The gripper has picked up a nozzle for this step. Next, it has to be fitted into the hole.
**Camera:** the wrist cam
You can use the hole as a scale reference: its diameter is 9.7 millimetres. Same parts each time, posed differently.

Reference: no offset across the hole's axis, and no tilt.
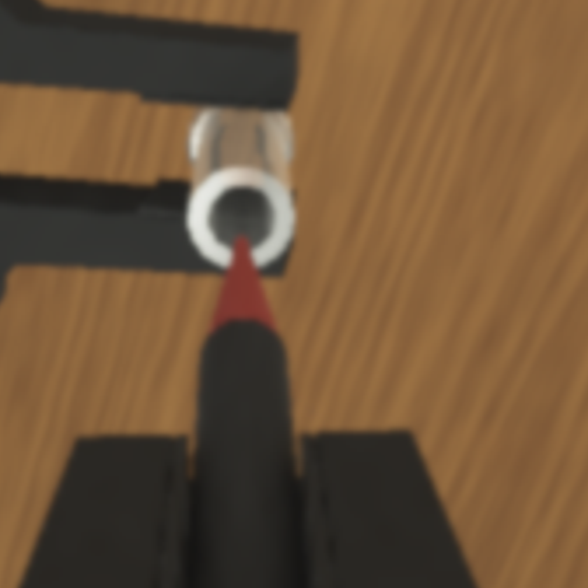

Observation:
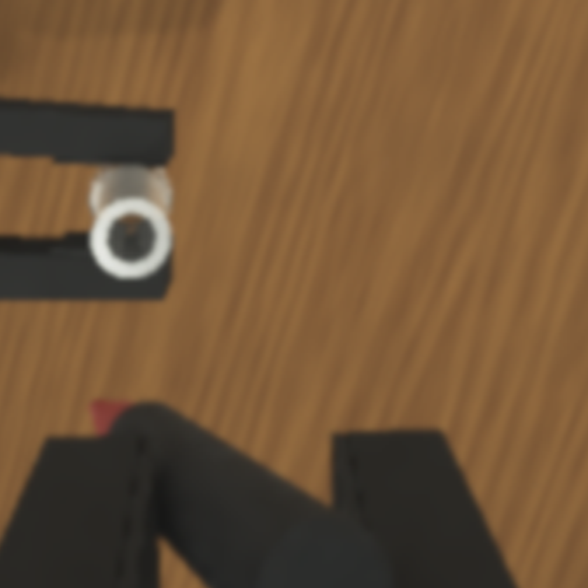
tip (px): (96, 406)
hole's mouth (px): (131, 238)

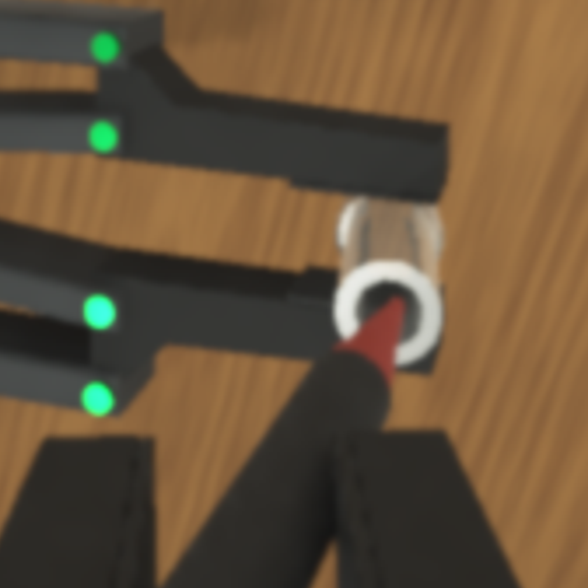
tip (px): (397, 305)
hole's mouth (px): (388, 313)

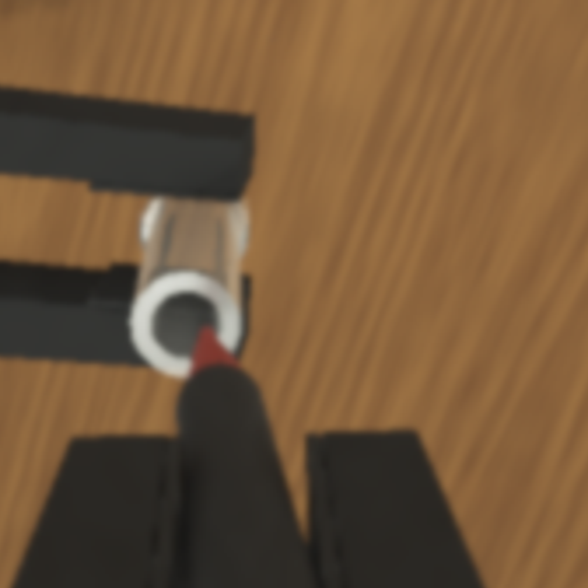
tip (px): (206, 333)
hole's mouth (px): (185, 325)

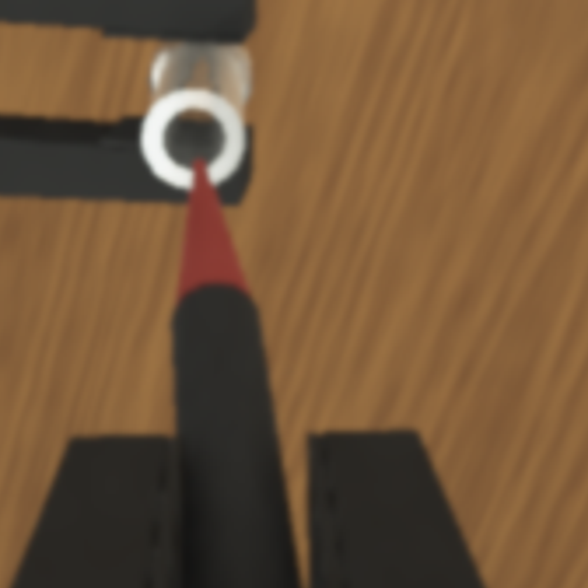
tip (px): (199, 165)
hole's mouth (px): (193, 139)

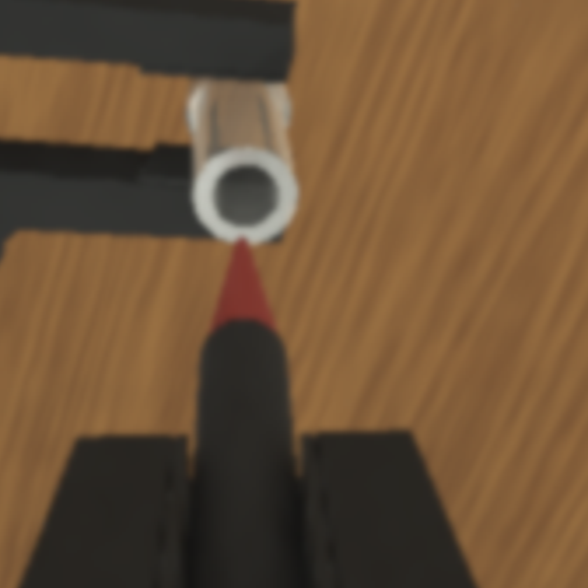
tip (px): (241, 242)
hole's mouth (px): (245, 196)

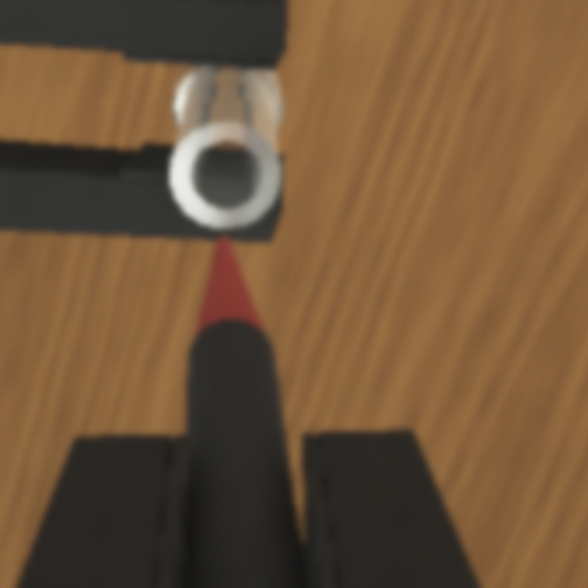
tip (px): (223, 242)
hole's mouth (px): (225, 175)

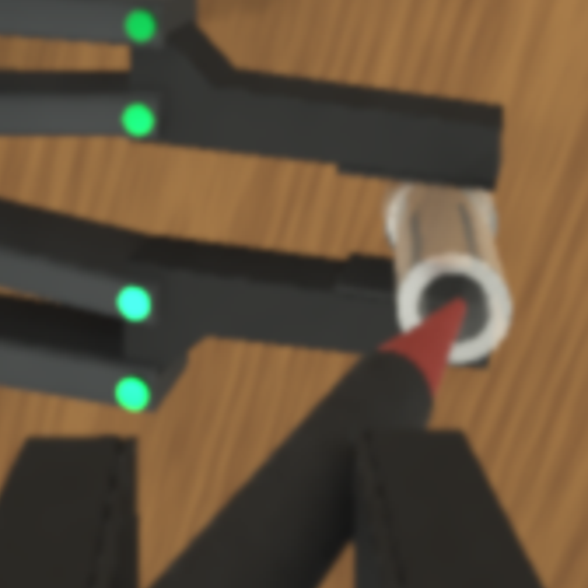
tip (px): (459, 306)
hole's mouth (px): (454, 308)
